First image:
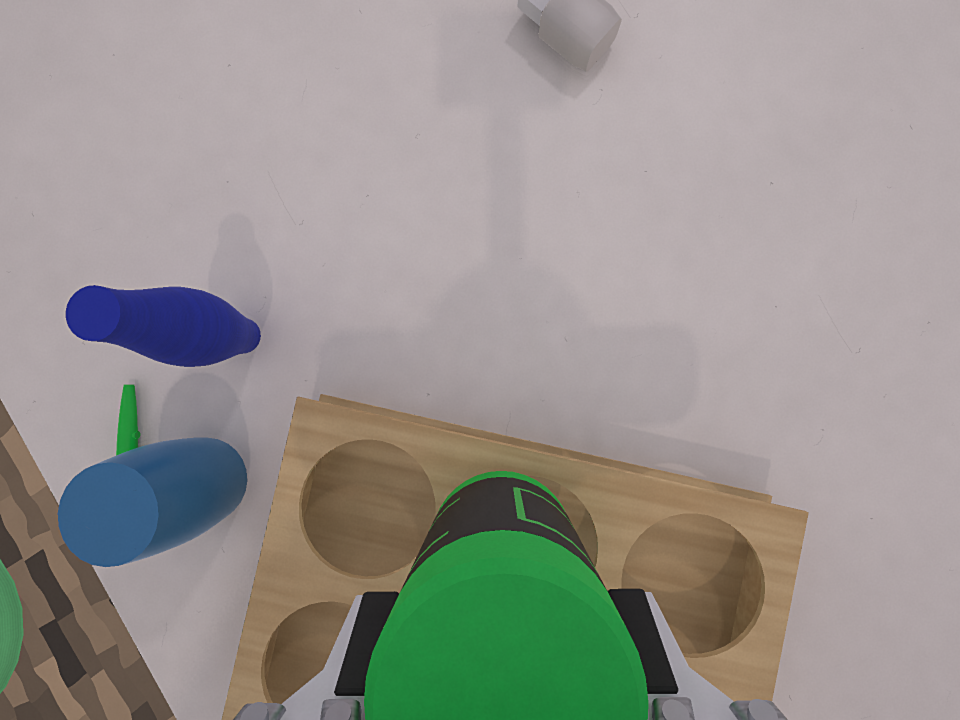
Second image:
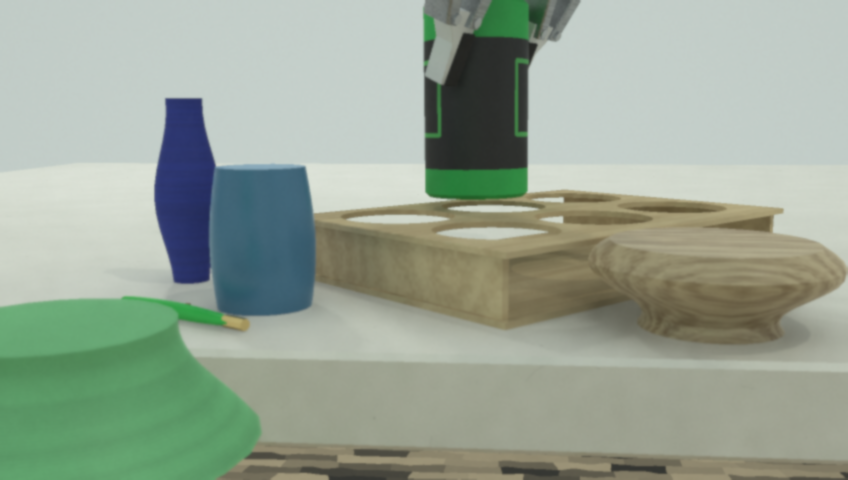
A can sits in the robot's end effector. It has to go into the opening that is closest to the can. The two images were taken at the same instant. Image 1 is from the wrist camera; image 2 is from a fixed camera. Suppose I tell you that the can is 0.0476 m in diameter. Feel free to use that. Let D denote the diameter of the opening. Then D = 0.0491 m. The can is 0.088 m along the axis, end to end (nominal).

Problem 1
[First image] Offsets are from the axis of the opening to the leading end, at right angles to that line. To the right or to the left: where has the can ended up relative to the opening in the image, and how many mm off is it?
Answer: To the left, 8.8 mm
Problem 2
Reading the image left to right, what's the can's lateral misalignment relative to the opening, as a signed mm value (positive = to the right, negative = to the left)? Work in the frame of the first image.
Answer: -8.8 mm
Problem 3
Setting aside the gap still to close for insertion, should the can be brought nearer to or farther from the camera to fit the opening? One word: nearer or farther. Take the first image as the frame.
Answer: farther
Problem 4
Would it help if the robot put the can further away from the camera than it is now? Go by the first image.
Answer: Yes
